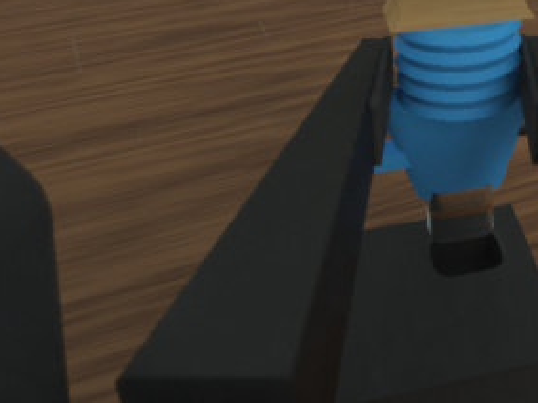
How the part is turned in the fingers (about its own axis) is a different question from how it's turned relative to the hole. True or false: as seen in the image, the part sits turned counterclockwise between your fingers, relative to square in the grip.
True

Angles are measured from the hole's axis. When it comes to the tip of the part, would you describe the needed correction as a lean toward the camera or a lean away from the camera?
Away

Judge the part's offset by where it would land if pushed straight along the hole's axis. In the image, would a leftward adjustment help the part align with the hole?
No
